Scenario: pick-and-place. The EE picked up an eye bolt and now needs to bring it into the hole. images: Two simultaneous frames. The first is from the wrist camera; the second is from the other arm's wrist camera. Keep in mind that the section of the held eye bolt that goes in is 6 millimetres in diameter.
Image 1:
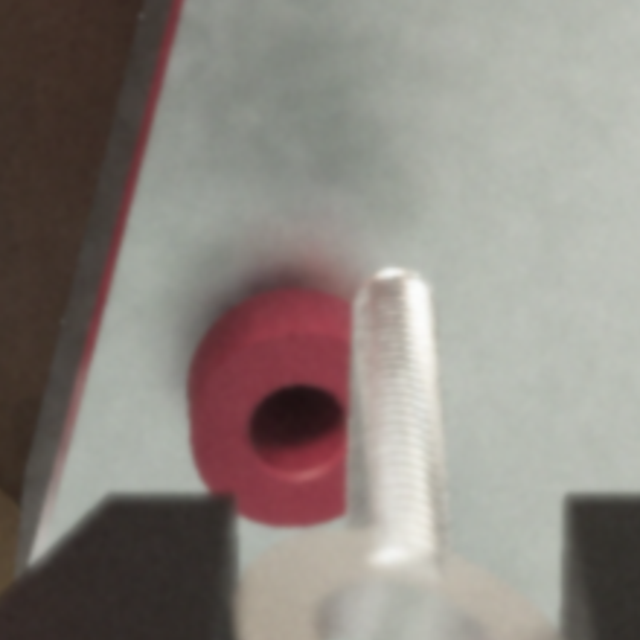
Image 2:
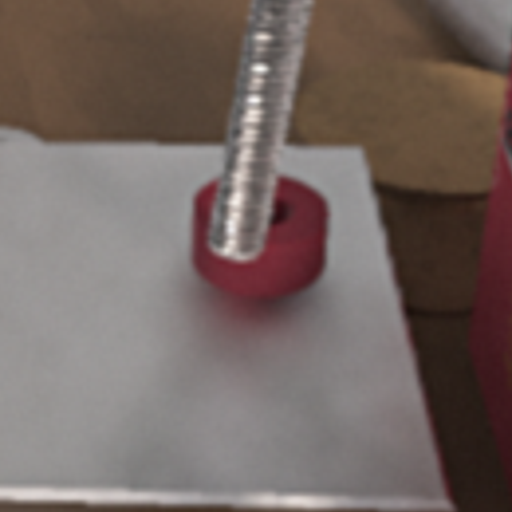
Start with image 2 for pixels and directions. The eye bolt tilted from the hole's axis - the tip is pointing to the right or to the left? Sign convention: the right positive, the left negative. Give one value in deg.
-6.9
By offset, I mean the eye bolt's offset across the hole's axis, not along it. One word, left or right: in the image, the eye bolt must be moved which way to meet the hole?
right
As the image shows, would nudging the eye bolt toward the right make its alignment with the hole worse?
No
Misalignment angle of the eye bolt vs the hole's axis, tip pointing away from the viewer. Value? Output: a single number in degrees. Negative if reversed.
-2.7
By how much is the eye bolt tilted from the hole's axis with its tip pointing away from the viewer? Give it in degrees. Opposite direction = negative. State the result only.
-2.7
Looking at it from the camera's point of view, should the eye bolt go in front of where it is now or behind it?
behind
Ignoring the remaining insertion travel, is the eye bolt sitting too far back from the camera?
No.
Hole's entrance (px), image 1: (298,431)
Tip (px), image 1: (395,305)
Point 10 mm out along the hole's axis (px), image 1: (310,509)
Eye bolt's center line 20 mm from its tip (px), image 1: (397,460)
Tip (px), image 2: (235,245)
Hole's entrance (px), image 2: (260,207)
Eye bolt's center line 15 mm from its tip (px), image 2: (259,121)
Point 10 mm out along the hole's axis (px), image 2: (265,131)
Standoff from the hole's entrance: 3 mm
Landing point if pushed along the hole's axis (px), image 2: (234,267)
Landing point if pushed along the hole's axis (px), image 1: (390,288)
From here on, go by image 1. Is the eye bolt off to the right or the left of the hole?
It's off to the right.
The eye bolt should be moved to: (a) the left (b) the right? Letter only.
a
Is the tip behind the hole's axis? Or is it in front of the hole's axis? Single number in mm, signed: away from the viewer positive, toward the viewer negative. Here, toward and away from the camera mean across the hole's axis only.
-9
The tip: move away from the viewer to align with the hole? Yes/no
Yes
